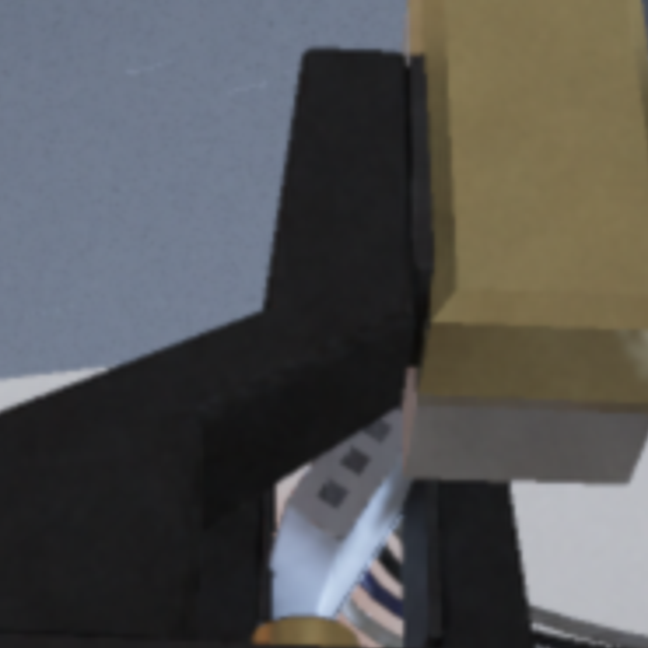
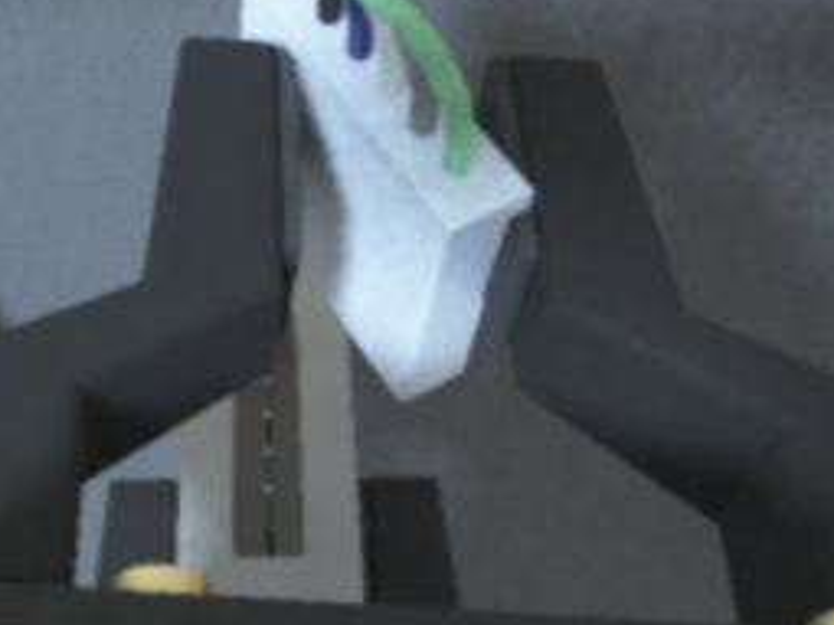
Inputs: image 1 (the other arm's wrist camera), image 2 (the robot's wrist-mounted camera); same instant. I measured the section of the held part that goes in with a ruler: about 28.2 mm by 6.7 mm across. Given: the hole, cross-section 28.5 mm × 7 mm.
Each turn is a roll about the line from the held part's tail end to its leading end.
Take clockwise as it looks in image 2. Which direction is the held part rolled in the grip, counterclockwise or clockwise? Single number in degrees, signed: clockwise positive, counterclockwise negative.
-31
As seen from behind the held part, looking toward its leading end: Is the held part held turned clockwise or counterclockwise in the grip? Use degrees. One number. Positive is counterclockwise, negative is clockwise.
+31
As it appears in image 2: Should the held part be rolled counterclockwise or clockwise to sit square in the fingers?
Clockwise
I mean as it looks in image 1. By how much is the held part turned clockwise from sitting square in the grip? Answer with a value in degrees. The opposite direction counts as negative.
+31
